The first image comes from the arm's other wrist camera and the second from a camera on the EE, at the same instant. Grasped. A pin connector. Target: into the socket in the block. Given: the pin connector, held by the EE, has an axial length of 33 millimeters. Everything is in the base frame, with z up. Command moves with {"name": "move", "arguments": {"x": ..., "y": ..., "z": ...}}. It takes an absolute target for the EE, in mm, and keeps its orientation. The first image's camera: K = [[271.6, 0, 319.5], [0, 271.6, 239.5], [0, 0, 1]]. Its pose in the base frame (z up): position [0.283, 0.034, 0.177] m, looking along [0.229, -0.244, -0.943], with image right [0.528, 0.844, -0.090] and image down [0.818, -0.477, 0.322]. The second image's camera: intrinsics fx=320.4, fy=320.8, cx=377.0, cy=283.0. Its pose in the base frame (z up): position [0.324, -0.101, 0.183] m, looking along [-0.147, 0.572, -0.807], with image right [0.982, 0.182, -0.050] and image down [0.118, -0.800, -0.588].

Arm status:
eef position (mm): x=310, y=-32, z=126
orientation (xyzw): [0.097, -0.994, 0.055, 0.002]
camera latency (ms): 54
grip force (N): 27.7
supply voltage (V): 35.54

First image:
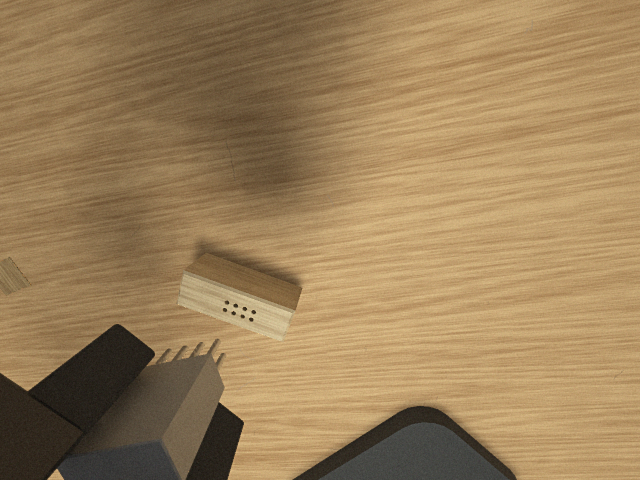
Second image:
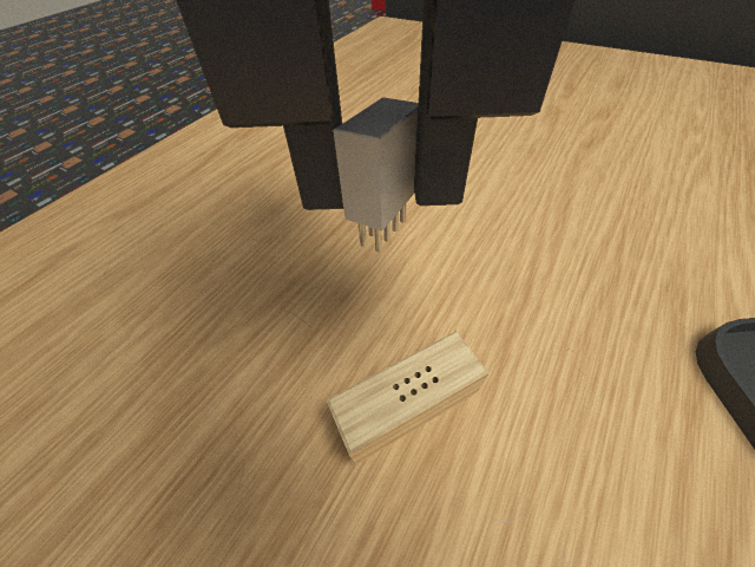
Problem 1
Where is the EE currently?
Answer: x=310, y=-32, z=126
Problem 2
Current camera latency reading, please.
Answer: 54 ms
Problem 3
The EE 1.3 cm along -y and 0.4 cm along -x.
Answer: {"name": "move", "arguments": {"x": 306, "y": -45, "z": 126}}
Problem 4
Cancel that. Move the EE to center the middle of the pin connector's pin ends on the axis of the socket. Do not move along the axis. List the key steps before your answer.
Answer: Now at x=310, y=-32, z=126
Move by x=15, y=-23, z=0
x: 310 + 15 = 325
y: -32 - 23 = -55
z: 126 + 0 = 126
So: {"name": "move", "arguments": {"x": 325, "y": -55, "z": 126}}
